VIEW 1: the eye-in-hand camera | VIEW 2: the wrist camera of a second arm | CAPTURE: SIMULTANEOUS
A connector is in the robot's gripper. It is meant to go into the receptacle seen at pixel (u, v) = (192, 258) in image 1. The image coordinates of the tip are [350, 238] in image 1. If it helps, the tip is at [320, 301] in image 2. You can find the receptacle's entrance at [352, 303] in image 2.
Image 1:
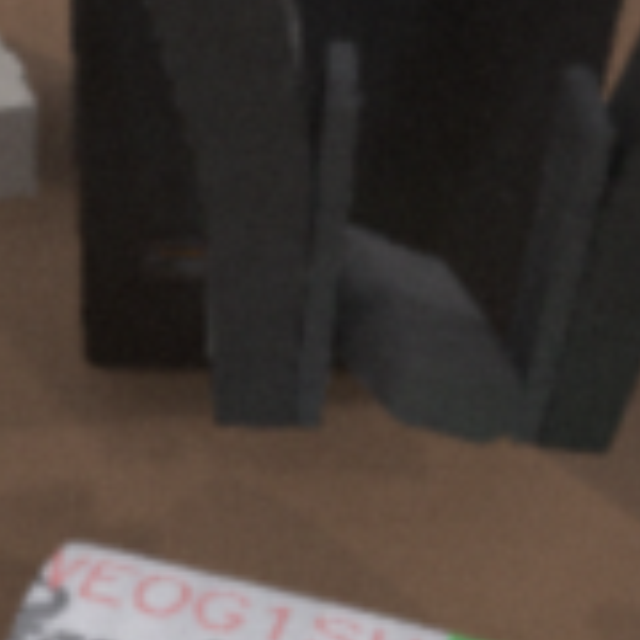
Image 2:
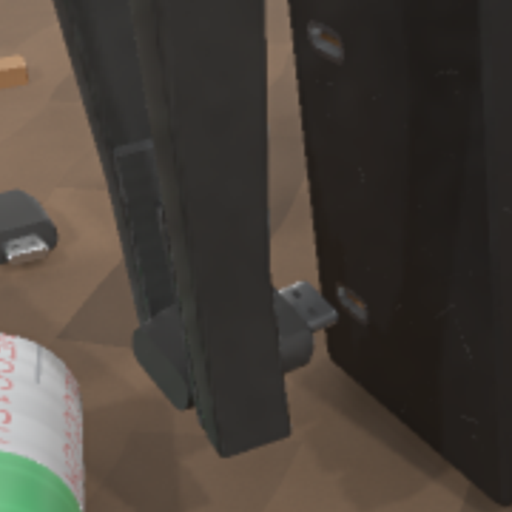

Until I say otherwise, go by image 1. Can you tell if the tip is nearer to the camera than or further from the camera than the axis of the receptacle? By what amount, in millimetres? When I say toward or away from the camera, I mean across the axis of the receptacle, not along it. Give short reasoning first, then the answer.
Image 1: tip at [350, 238], receptacle at [192, 258]
Image 2: tip at [320, 301], receptacle at [352, 303]
Let g be the gap along the axis, d the offset away from image 1's camera, and s the offset to the right in image 1
s ≈ 16.0 mm
In image 1 it looks -1.2 mm out along the axis: 0.56 g + 0.82 d - 0.08 s = -1.2
In image 2 it looks 4.1 mm out along the axis: 0.92 g + 0.14 d - 0.36 s = 4.1
Solving: g = 11.9 mm, d = -8.1 mm
Final answer: 8.1 mm nearer
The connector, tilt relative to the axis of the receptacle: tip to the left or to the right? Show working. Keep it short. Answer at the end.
Tip at [350, 238]
20 mm back along its center line: [426, 354]
If it were straight, that would be at [377, 367]
The difference has a component of 50.0 px to the right
At about 11.64 px/mm, that's 50.0 / 11.64 = 4.3 mm
Its rear end leans asin(4.3 / 20) = 12° that way, so its tip points to the left
Final answer: left
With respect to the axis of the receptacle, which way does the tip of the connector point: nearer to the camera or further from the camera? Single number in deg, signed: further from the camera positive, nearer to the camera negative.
1
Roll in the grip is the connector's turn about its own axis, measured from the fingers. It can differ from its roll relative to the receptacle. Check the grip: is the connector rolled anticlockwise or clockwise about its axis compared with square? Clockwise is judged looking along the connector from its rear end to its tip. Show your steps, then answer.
Across its tip, its midline runs from [344, 249] to [356, 227]
Square in the fingers, that would run from [349, 249] to [351, 227]
So it's rolled about 23° clockwise
Final answer: clockwise
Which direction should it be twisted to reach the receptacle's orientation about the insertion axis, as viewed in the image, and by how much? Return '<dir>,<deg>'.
counterclockwise,24
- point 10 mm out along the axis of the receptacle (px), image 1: [196, 313]
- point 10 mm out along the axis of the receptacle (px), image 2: [295, 323]
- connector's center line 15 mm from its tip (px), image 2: [235, 337]
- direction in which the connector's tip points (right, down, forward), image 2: [0.74, -0.33, 0.59]
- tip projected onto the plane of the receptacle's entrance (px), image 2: [393, 276]
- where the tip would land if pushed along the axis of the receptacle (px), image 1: [336, 174]
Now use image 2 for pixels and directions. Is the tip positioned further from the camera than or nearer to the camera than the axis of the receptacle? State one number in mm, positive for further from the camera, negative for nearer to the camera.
-17.8
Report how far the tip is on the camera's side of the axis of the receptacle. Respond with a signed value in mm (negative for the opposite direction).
17.8
